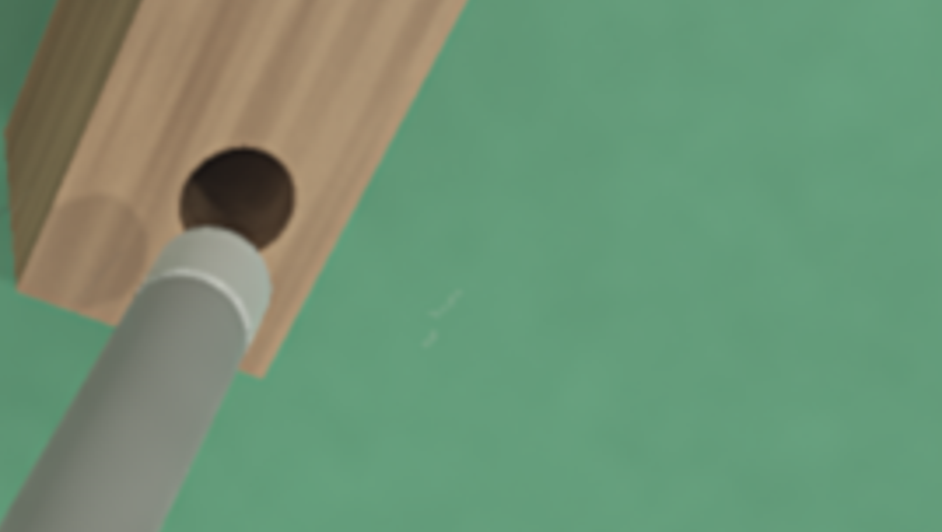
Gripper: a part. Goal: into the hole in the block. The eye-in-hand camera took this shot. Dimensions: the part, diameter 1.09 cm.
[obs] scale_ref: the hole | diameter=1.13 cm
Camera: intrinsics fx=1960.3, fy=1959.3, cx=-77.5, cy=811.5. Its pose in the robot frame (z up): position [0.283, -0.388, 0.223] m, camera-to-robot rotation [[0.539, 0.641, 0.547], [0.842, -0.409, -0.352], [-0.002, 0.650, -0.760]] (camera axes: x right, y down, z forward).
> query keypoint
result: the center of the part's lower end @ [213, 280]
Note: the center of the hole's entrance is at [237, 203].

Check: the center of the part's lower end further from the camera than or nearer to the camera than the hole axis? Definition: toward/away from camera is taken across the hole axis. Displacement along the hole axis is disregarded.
Nearer
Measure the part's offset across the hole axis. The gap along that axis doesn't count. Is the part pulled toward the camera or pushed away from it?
pulled
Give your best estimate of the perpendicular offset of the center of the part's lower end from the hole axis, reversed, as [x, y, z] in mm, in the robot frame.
[2.3, 3.5, 0.0]
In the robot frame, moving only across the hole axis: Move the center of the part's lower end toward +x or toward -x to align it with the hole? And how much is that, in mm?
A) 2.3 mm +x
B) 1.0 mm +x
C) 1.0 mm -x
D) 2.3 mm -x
A
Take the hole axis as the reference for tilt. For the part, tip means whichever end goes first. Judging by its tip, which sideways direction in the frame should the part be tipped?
Left
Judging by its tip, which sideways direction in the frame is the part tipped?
Right
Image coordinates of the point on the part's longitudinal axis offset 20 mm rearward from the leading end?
[155, 389]
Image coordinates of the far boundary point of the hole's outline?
[250, 255]
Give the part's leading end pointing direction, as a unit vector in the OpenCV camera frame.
[0.34, -0.64, 0.69]
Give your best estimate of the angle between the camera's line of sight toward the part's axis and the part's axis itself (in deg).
29
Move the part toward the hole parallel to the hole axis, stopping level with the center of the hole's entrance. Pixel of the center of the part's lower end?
[193, 202]
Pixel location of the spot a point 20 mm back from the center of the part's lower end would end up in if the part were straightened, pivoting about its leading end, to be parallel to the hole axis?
[240, 388]
